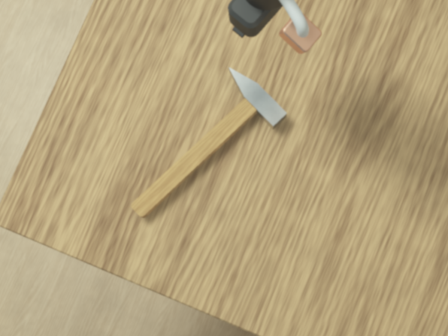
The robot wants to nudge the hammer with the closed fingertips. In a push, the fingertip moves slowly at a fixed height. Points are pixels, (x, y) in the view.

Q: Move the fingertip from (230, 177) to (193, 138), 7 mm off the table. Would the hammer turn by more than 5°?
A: Yes.
